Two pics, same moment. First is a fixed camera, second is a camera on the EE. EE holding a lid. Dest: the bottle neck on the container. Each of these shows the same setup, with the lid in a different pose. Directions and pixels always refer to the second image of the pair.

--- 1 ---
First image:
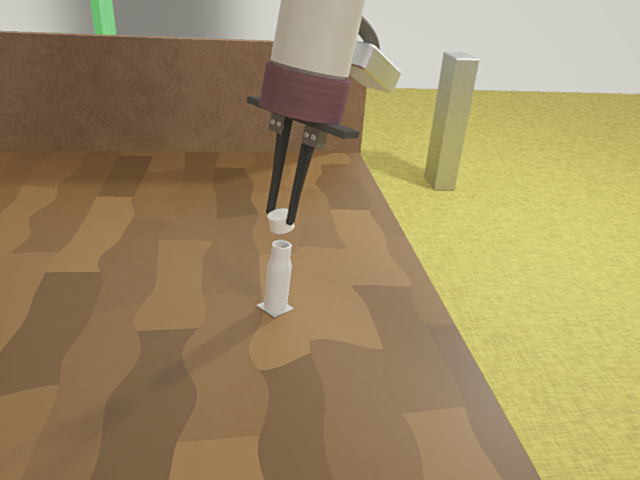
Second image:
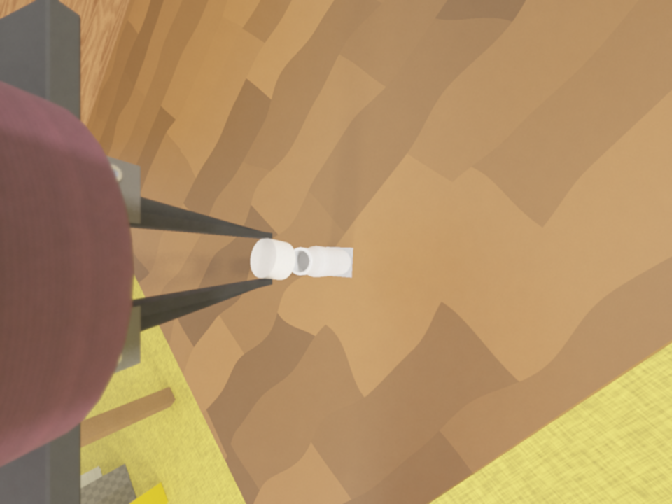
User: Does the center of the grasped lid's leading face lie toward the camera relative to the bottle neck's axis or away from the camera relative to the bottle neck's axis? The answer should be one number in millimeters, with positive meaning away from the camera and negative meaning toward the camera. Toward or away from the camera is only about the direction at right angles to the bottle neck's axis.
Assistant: +1.8

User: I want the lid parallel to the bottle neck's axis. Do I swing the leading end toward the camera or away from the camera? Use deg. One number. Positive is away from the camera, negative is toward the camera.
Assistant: +14

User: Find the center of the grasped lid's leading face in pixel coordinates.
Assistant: (282, 260)

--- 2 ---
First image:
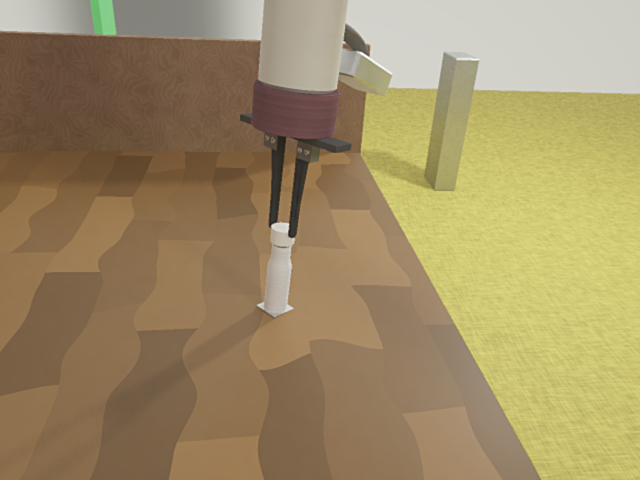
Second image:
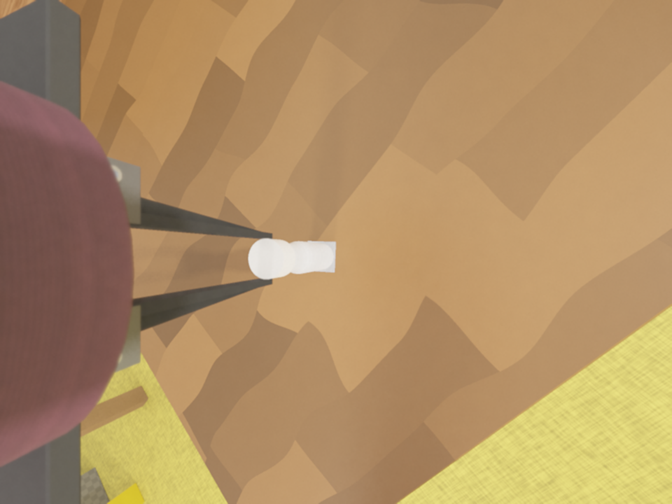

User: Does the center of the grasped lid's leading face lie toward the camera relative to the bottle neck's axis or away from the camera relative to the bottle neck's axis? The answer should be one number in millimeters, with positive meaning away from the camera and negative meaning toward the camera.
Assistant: 0.0

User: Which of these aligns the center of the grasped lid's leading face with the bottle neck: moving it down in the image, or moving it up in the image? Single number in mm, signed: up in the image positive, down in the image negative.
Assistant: 0.0

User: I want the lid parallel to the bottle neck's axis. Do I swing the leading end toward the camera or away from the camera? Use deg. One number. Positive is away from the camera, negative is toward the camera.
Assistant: 0

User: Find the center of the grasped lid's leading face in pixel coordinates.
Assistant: (278, 258)

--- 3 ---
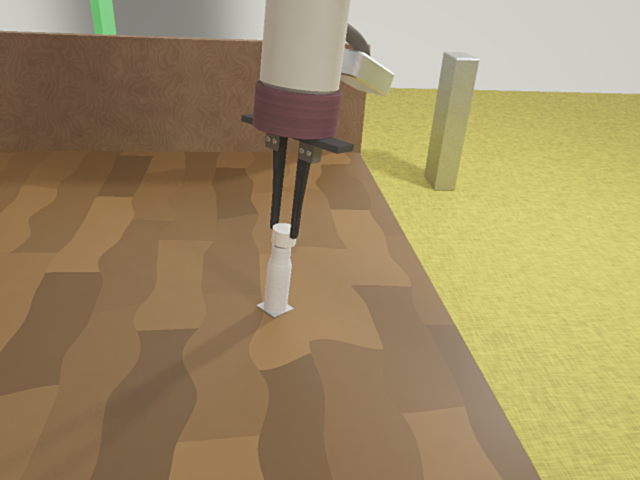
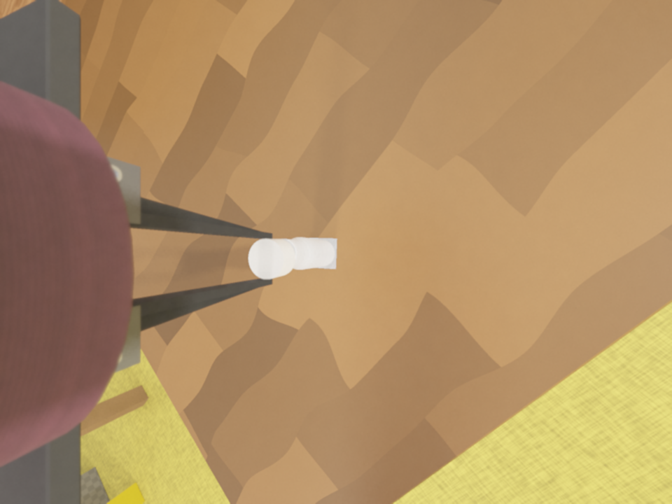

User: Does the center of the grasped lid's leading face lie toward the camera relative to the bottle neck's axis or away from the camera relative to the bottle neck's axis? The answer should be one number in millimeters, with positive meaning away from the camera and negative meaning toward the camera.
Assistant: +1.0

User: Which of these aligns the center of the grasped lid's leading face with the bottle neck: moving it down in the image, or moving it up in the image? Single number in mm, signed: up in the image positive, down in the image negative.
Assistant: +2.4

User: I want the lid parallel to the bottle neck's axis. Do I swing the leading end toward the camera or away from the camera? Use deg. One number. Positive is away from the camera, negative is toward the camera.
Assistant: 0

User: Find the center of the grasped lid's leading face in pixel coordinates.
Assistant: (278, 257)

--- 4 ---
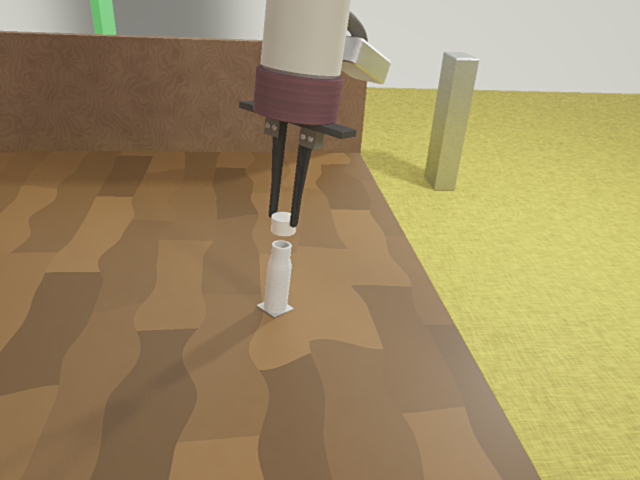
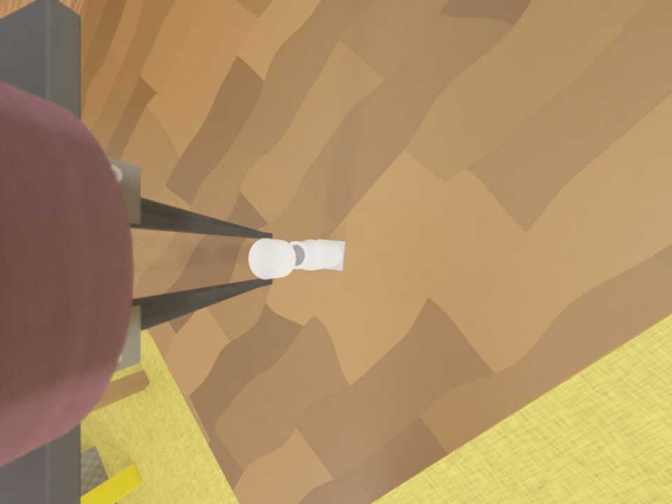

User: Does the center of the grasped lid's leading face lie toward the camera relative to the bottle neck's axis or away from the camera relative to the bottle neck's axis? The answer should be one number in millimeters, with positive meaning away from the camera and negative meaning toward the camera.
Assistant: +2.7

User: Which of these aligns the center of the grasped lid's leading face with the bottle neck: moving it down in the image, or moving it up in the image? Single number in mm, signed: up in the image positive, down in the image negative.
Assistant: +1.9

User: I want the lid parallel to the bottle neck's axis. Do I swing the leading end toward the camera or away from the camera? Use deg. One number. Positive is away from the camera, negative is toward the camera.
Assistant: +2

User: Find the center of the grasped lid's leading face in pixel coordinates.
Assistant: (279, 258)

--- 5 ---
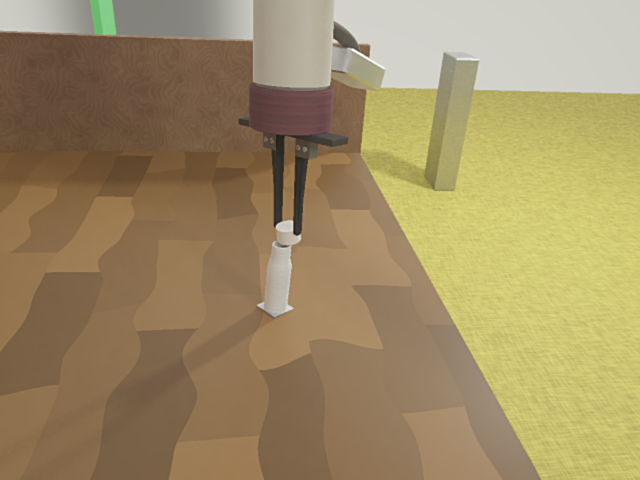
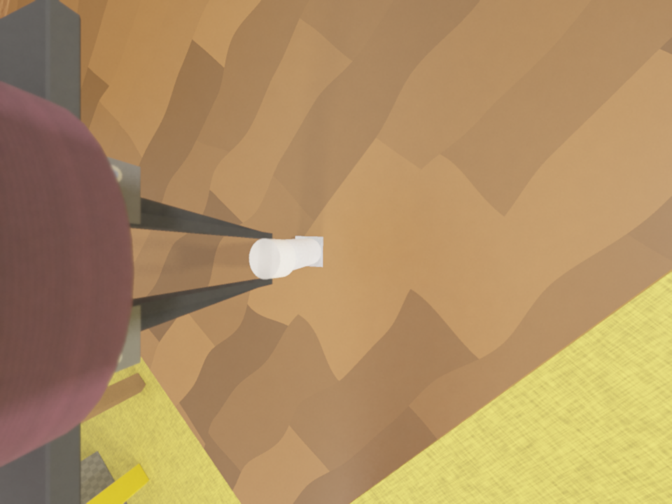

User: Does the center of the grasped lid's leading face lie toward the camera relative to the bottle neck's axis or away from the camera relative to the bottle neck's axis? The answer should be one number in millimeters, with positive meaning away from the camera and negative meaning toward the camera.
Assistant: -10.4

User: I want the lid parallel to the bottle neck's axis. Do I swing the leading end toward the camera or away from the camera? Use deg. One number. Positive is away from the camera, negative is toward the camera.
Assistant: +10

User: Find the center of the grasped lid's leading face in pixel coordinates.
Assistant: (280, 258)
